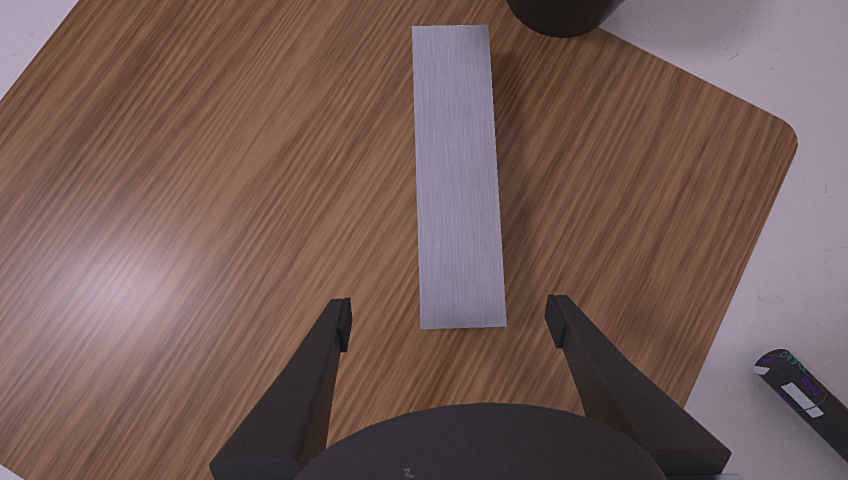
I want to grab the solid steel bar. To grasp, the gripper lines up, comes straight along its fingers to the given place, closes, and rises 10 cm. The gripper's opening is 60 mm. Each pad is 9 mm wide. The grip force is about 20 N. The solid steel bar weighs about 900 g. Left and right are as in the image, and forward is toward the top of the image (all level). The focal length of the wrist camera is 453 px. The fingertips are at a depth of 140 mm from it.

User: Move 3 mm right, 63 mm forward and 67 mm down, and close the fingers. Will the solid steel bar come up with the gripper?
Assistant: Yes.

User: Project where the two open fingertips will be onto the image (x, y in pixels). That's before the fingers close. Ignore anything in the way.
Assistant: (382, 177) and (507, 176)

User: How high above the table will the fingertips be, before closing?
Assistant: 4 mm

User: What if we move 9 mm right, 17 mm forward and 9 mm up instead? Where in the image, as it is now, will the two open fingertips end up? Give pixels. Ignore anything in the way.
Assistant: (380, 248) and (582, 245)

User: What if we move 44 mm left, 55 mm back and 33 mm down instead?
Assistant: (237, 466) and (405, 463)
